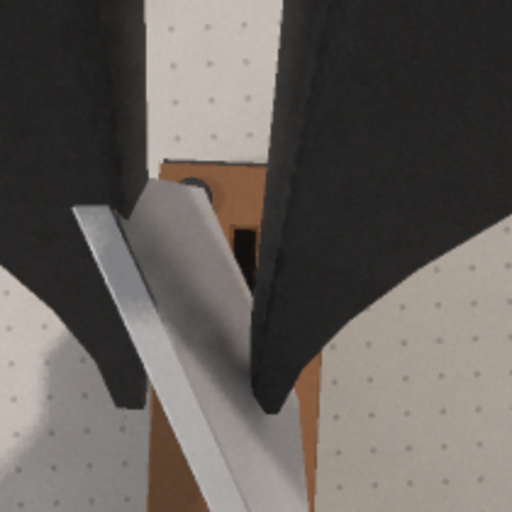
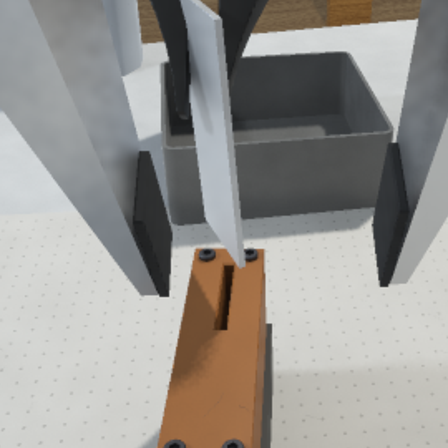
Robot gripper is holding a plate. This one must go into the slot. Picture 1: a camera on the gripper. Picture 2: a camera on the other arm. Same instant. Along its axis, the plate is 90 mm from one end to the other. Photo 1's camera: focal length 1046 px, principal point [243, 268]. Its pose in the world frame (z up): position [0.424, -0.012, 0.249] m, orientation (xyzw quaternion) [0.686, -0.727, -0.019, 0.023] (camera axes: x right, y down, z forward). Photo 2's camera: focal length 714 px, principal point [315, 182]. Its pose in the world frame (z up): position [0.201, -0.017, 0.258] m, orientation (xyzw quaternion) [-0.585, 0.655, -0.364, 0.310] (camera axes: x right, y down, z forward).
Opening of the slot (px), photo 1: [241, 337]
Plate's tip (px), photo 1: [243, 296]
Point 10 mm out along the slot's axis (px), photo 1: [241, 345]
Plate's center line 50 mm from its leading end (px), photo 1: [226, 341]
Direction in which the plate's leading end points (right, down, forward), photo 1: [0.03, -0.06, 1.00]
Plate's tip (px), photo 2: [224, 242]
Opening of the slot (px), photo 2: [225, 294]
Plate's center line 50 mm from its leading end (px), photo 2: [210, 121]
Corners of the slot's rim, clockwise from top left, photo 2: [224, 264], [234, 264], [226, 328], [215, 328]
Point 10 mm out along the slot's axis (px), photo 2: [224, 273]
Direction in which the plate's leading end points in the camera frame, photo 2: [0.02, 0.84, 0.55]
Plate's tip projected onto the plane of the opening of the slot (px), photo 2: [227, 280]
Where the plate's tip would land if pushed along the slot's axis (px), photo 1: [243, 287]

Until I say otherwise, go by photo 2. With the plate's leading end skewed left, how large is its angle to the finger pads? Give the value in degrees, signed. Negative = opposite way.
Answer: -4

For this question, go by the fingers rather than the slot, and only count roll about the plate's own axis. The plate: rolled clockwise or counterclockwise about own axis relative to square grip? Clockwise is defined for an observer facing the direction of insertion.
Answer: Counterclockwise

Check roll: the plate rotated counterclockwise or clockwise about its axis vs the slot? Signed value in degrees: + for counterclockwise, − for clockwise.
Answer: +27

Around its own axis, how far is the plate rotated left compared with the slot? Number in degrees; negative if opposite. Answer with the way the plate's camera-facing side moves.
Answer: -27

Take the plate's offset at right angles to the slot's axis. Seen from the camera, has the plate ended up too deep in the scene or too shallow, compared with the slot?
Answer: Too deep

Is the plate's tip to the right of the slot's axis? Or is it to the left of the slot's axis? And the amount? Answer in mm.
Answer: Right, 1.0 mm

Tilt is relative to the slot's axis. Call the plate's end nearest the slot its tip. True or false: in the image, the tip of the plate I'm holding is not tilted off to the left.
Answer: True

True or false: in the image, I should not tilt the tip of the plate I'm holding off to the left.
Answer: False

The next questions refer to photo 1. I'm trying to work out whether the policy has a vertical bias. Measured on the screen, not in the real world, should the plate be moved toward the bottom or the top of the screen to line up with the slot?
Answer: Bottom

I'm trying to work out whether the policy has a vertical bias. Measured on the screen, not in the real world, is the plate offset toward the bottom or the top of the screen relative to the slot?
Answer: Top
